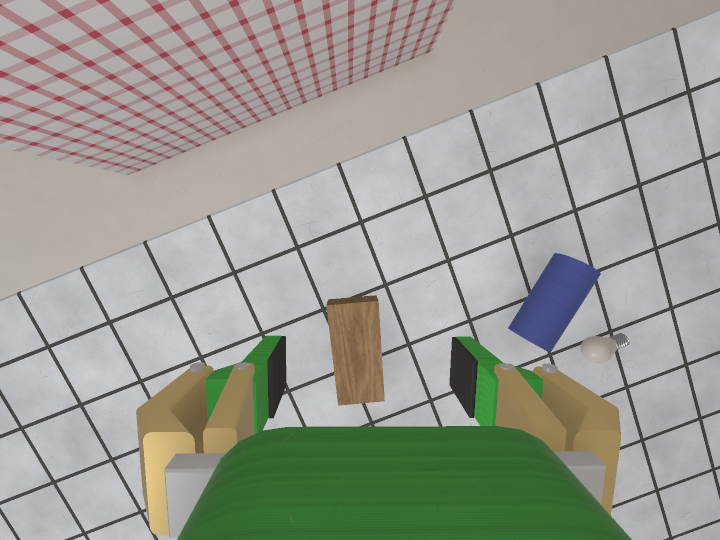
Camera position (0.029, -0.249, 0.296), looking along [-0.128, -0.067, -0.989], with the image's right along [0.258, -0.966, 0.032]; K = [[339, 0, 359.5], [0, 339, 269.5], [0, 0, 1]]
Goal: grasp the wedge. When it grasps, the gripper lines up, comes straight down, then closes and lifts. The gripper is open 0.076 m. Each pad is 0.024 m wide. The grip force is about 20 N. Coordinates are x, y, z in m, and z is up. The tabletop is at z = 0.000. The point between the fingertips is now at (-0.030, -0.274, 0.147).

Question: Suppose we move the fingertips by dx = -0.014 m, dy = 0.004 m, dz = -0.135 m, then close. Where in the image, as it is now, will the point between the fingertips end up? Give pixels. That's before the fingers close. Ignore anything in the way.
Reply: (351, 311)

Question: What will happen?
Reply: It's held firmly, and lifts cleanly.

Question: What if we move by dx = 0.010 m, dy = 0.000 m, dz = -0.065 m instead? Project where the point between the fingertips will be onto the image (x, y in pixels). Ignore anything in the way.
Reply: (367, 305)

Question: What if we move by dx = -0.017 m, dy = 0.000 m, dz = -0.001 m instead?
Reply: (359, 393)
